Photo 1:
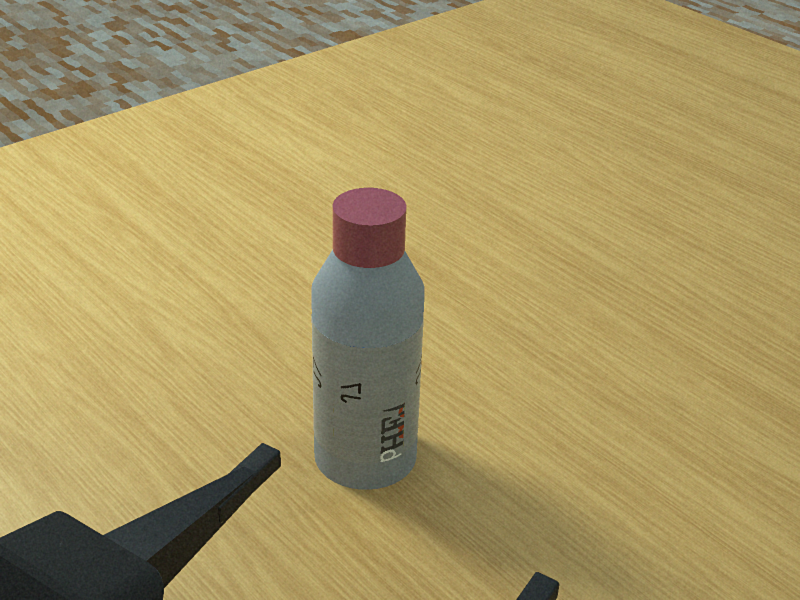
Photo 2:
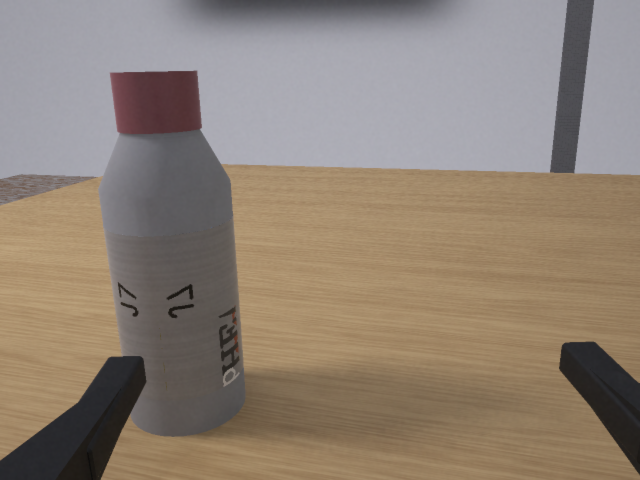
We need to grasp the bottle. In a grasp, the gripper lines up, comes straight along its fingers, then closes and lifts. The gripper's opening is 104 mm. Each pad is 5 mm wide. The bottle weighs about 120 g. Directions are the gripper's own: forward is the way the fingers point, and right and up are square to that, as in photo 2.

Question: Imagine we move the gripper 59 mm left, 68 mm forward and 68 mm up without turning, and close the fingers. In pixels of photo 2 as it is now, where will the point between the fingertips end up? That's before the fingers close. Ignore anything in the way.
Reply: (156, 81)

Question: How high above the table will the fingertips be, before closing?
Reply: 123 mm

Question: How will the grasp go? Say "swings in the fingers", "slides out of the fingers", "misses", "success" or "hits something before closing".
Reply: success

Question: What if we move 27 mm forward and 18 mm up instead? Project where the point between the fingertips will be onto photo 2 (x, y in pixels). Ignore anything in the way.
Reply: (345, 260)

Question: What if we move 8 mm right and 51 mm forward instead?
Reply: (365, 285)

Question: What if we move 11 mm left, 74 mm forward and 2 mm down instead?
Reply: (309, 270)

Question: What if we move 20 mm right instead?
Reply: (432, 360)
